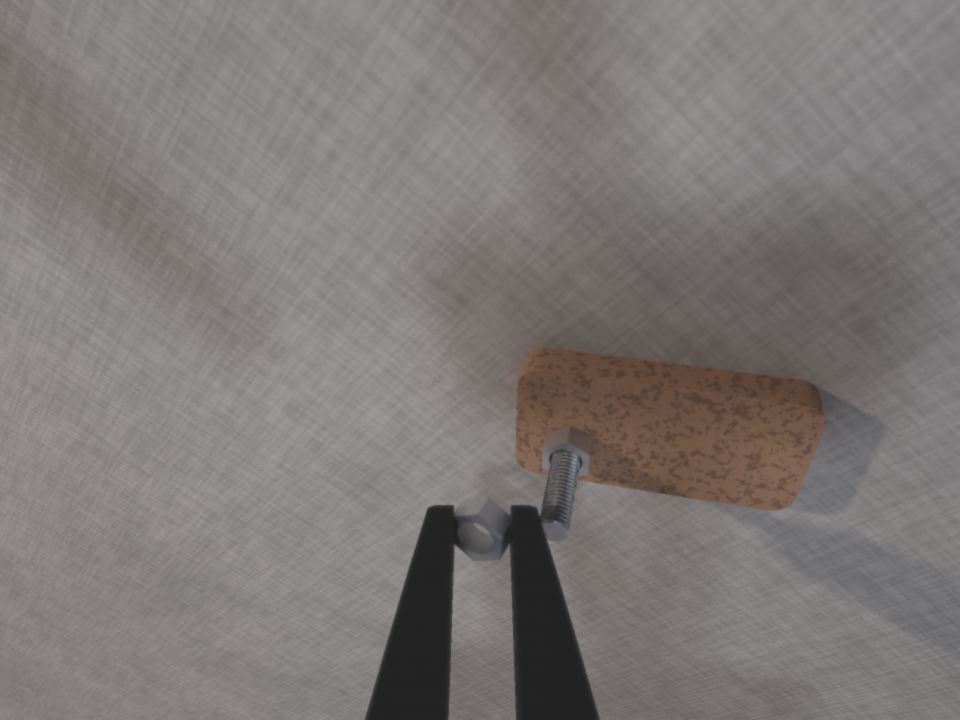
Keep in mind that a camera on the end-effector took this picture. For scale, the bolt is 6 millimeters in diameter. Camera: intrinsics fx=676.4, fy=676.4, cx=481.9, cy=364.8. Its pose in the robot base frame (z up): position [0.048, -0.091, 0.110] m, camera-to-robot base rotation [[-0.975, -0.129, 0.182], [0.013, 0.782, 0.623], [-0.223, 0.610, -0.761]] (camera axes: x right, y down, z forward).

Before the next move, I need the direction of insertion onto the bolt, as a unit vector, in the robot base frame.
[0.00, 0.00, -1.00]
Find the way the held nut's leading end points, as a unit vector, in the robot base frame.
[-0.20, 0.15, -0.97]
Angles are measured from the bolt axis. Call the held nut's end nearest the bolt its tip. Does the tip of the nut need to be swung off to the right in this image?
No.
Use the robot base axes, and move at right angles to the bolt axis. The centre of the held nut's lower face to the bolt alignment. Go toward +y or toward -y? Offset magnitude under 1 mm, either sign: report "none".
+y
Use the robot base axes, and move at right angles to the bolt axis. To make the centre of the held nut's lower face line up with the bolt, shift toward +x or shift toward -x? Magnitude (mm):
11.2 mm -x
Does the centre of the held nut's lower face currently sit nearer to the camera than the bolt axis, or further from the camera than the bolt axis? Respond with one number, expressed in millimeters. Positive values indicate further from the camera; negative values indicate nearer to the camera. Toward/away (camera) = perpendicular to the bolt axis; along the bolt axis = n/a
-5.0
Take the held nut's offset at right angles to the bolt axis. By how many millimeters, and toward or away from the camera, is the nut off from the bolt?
5.0 mm toward the camera.
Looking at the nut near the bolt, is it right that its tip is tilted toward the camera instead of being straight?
No
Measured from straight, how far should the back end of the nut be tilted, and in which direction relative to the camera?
7°, away from the camera
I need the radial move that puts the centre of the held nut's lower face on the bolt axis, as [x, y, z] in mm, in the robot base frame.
[-11.2, 6.4, 0.0]
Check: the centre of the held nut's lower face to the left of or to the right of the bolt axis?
left
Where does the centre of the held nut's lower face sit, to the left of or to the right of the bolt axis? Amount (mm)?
11.9 mm left
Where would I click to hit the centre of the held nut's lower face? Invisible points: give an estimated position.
(487, 519)
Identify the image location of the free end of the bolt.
(552, 532)
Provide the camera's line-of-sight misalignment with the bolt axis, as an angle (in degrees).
52
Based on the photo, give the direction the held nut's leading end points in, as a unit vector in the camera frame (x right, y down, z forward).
[0.42, -0.44, 0.79]
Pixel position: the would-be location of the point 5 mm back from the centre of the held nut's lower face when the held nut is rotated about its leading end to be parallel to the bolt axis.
(481, 542)
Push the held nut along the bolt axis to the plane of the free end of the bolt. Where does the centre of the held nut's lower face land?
(493, 499)
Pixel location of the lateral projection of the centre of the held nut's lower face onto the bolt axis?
(549, 553)
